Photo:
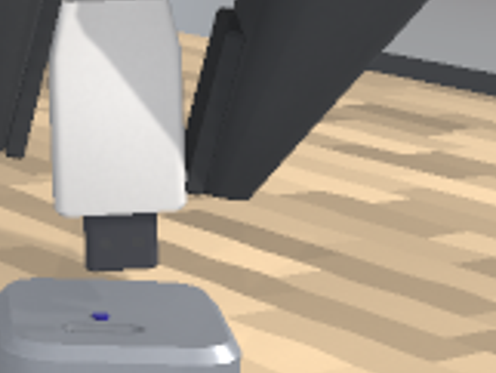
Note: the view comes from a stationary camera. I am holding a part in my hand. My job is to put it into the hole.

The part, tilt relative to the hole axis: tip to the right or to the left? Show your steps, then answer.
Tip at (122, 267)
20 mm back along its center line: (115, 94)
If it were straight, that would be at (131, 92)
The difference has a component of 16.0 px to the left
At about 8.94 px/mm, that's 16.0 / 8.94 = 1.8 mm
Its top leans asin(1.8 / 20) = 5° that way, so its tip points to the right
Final answer: Right
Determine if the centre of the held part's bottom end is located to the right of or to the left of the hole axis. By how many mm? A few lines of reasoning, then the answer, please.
Tip at (122, 267), hole at (103, 328)
Gap along the axis ≈ 6.7 mm
Pushed straight in, it lands at (118, 326)
Its miss has a component of 15.6 px to the right
Scale that way ≈ 8.86 px/mm
Offset = 15.6 / 8.86 = 1.8 mm
Final answer: Right, 1.8 mm
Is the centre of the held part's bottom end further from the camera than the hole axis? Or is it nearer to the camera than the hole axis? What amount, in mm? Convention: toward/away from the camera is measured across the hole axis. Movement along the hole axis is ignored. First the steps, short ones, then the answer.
Tip at (122, 267), hole at (103, 328)
Gap along the axis ≈ 6.7 mm
Pushed straight in, it lands at (118, 326)
Its miss has a component of 3.3 px further from the camera
Scale that way ≈ 2.49 px/mm
Offset = 3.3 / 2.49 = 1.3 mm
Final answer: Further, 1.3 mm
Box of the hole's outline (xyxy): [65, 324, 141, 333]
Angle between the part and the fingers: 17°
